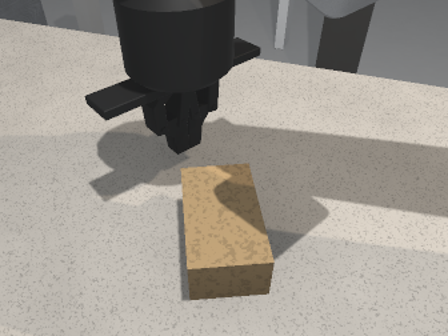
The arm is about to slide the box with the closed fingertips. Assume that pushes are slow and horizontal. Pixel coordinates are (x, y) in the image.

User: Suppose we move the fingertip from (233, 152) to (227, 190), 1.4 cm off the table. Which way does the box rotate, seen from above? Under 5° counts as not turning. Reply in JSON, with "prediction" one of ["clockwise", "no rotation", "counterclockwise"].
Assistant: {"prediction": "no rotation"}
